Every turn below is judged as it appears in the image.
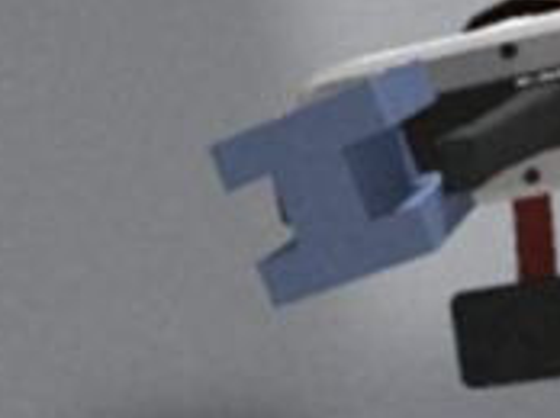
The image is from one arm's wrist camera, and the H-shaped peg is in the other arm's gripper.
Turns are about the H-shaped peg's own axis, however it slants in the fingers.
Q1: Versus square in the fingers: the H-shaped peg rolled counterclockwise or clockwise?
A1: Counterclockwise
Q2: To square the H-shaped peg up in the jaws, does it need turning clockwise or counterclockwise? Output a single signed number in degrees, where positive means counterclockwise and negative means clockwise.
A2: -10
